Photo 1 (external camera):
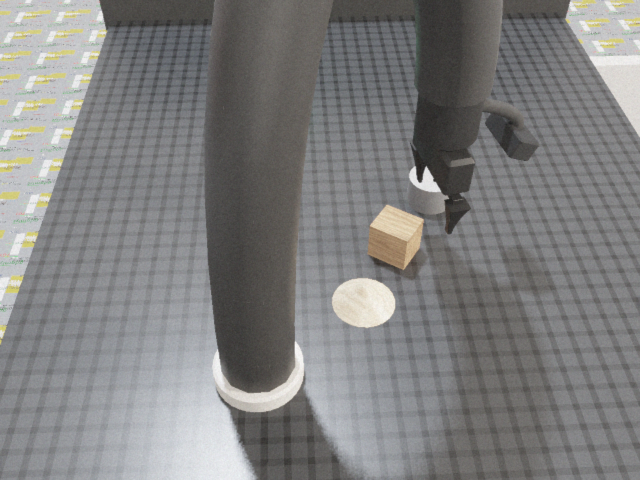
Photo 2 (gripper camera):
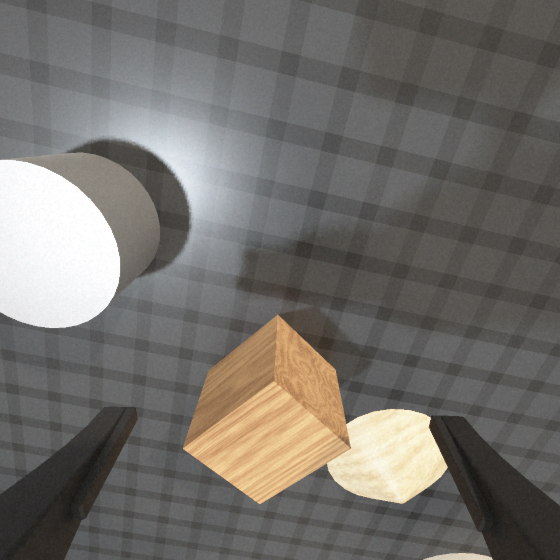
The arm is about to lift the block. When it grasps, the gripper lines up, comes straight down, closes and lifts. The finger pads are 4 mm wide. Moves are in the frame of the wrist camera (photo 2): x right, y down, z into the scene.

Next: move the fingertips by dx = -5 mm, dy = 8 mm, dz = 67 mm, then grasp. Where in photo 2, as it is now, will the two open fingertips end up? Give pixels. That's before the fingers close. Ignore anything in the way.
(185, 375) and (356, 380)

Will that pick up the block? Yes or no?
Yes

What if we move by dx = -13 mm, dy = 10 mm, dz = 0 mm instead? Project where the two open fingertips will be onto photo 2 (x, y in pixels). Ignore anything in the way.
(88, 447) and (379, 456)

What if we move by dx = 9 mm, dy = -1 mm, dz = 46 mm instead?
(205, 365) and (401, 370)

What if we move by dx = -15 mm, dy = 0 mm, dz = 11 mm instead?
(103, 399) and (365, 406)

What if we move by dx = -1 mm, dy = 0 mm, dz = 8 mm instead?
(144, 402) and (414, 409)

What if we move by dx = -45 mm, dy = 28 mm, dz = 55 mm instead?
(85, 429) and (269, 435)
